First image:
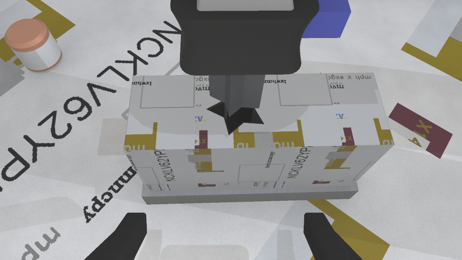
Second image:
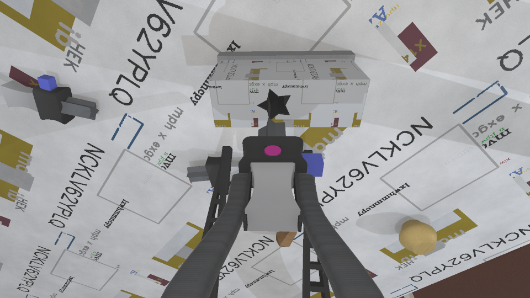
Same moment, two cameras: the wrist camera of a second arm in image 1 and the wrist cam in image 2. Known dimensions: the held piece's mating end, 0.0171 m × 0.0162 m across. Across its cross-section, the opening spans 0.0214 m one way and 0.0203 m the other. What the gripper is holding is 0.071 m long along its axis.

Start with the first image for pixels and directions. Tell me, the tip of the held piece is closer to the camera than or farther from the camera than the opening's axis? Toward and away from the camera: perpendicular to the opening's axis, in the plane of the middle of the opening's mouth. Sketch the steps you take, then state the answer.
The first image: tip at (236, 96), opening at (237, 108)
The second image: tip at (272, 129), opening at (275, 105)
Let g be the gap along the axis, d the offset away from the first image's camera, and s the offset to the right in the first image
s ≈ -0.8 mm
In the first image it looks 4.1 mm out along the axis: 0.53 g + 0.85 d = 4.1
In the second image it looks 14.6 mm out along the axis: 0.42 g - 0.9 d + 0.12 s = 14.6
Solving: g = 19.4 mm, d = -7.3 mm
Answer: closer
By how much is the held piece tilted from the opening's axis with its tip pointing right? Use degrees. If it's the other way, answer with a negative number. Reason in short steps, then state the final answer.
Tip at (236, 96)
30 mm back along its center line: (241, 30)
If it were straight, that would be at (241, 30)
The difference has a component of 0.0 px left
At about 3.86 px/mm, that's 0.0 / 3.86 = 0.0 mm
Its rear end leans asin(0.0 / 30) = 0° that way
Answer: 0
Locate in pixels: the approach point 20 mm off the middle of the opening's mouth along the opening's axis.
(240, 77)
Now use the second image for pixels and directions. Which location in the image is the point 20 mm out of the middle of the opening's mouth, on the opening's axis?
(275, 119)
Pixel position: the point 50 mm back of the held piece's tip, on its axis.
(272, 183)
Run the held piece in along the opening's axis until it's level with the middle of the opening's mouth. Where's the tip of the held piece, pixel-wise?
(272, 114)
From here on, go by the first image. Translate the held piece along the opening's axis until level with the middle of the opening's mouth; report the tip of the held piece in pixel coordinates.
(234, 124)
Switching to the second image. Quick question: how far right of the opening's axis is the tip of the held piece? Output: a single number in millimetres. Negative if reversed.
-1.6
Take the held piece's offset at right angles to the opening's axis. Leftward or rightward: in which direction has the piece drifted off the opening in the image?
Leftward
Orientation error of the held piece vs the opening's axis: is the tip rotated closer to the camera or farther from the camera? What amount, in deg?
0°
